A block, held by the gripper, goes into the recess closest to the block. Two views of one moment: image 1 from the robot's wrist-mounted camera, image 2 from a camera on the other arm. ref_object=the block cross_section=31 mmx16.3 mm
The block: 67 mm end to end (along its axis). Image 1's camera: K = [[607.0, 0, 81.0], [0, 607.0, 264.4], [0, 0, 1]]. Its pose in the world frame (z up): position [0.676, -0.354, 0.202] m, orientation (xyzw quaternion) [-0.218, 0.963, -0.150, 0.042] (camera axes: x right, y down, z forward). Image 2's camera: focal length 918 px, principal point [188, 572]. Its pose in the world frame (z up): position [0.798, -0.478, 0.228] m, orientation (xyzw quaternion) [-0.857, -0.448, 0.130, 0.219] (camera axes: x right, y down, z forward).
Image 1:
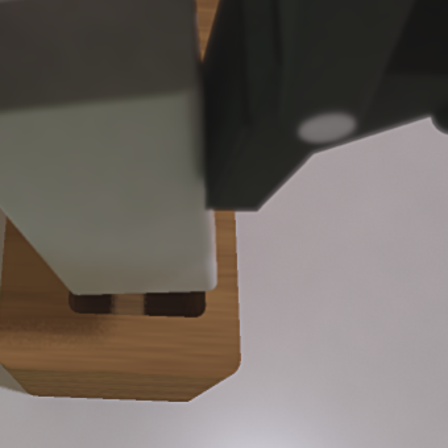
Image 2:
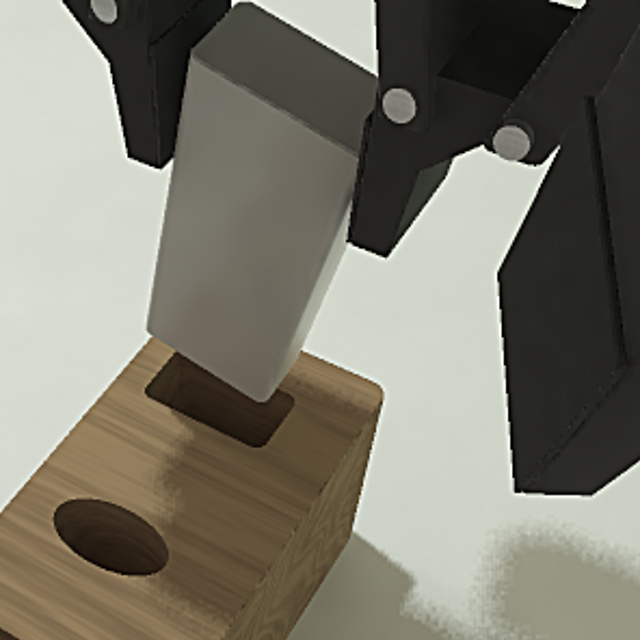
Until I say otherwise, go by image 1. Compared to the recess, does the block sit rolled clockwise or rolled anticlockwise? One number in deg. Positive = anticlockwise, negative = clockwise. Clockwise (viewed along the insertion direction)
0.2
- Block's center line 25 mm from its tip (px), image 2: [245, 265]
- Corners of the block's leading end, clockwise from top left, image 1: [72, 225], [214, 217], [217, 291], [69, 295]

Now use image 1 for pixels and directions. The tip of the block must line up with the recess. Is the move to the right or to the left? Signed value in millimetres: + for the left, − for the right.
0
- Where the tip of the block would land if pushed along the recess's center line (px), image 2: [221, 396]
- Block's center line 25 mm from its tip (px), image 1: [121, 207]

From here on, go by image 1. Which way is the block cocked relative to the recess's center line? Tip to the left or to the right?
Right
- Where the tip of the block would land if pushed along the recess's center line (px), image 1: [135, 280]
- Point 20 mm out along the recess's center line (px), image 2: [219, 334]
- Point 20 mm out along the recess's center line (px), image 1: [144, 251]
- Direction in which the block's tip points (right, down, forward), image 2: [-0.14, 0.36, 0.92]
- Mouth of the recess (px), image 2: [219, 396]
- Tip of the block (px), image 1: [141, 256]
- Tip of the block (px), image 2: [221, 342]
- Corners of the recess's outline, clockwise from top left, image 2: [181, 344], [299, 398], [261, 451], [140, 393]
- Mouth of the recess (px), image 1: [137, 279]

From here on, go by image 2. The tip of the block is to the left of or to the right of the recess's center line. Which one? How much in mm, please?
0 mm
